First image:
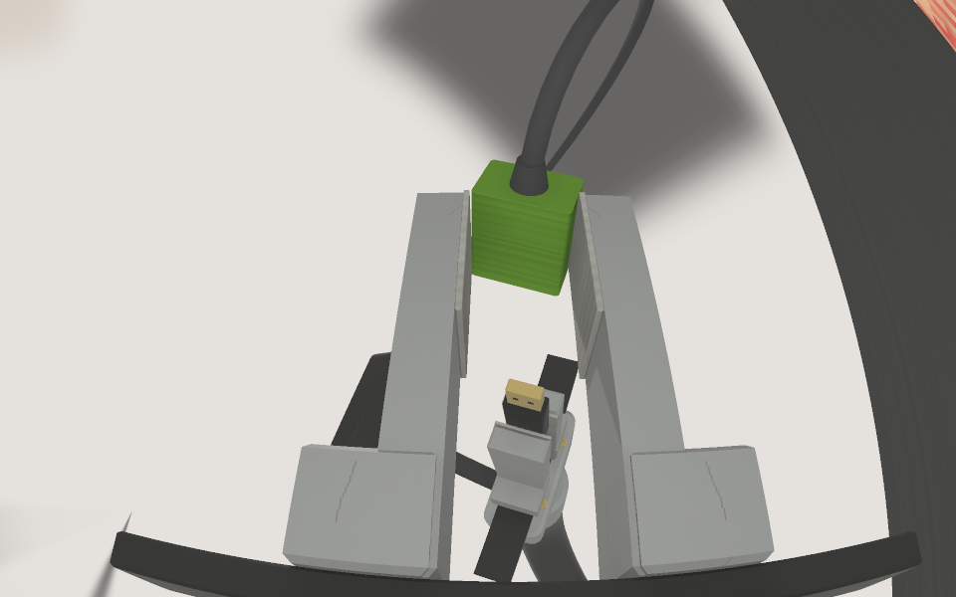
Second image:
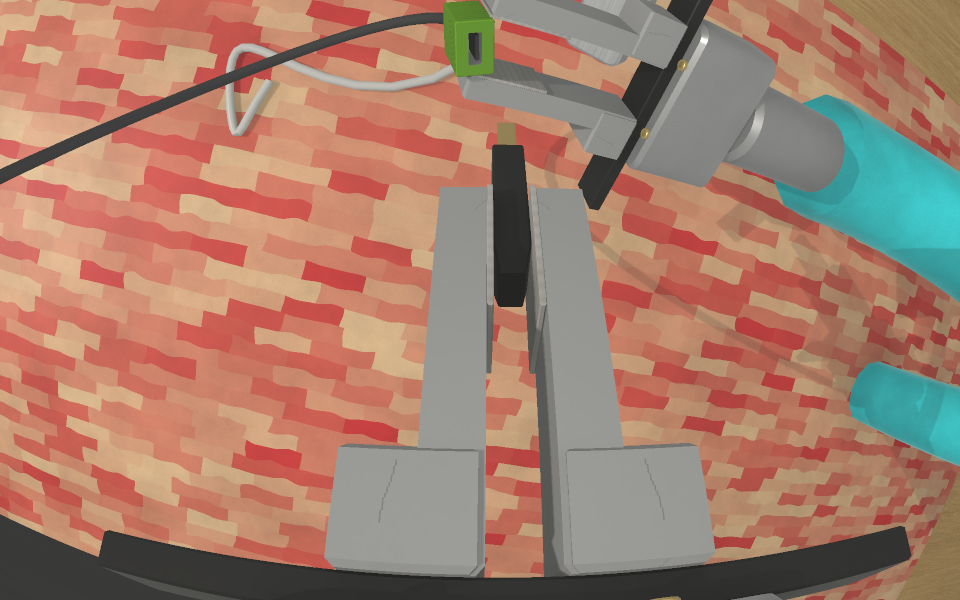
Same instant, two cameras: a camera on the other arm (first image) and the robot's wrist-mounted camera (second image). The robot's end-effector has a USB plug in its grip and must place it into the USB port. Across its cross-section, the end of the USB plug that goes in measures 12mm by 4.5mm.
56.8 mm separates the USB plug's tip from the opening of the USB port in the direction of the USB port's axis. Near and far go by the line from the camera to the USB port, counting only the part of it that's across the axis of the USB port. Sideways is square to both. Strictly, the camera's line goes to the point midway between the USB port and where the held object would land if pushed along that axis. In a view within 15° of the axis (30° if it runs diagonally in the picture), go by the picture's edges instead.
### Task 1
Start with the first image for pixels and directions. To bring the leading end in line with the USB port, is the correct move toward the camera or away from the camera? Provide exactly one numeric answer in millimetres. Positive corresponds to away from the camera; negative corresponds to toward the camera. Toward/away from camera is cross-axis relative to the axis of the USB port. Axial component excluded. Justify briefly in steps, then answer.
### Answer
The first image: leading end at [524, 388], USB port at [522, 267]
The second image: leading end at [505, 141], USB port at [475, 48]
Let g be the gap along the axis, d the offset away from the first image's camera, and s the offset to the right in the first image
s ≈ 4.3 mm
In the first image it looks 38.9 mm out along the axis: 0.73 g - 0.69 d + 0.02 s = 38.9
In the second image it looks -5.6 mm across the axis (right is positive): -0.77 d - 0.64 s = -5.6
Solving: g = 56.7 mm, d = 3.7 mm
Answer: -3.7

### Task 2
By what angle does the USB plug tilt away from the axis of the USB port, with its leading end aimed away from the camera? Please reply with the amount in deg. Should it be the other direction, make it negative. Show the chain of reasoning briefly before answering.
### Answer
Leading end at [524, 388]
30 mm back along its center line: [527, 417]
If it were straight, that would be at [518, 433]
The difference has a component of 15.2 px away from the camera
At about 2.31 px/mm, that's 15.2 / 2.31 = 6.6 mm
Its tail end leans asin(6.6 / 30) = 13° that way, so its leading end points toward the camera
Answer: -13

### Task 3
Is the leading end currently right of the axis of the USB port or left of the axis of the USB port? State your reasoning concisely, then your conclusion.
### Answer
Leading end at [524, 388], USB port at [522, 267]
Gap along the axis ≈ 56.8 mm
Pushed straight in, it lands at [540, 259]
Its miss has a component of 17.7 px right
Scale that way ≈ 4.14 px/mm
Offset = 17.7 / 4.14 = 4.3 mm
Answer: Right

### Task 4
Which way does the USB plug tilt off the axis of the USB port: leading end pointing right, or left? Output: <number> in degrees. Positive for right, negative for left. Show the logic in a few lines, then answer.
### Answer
Leading end at [524, 388]
30 mm back along its center line: [527, 417]
If it were straight, that would be at [518, 433]
The difference has a component of 7.1 px right
At about 2.68 px/mm, that's 7.1 / 2.68 = 2.6 mm
Its tail end leans asin(2.6 / 30) = 5° that way, so its leading end points left
Answer: -5
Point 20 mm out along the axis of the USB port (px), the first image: [517, 322]
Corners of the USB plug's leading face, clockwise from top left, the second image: [497, 122], [515, 122], [513, 159], [496, 159]
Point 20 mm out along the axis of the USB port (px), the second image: [489, 71]
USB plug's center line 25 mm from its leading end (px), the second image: [508, 203]
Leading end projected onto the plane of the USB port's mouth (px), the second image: [462, 59]
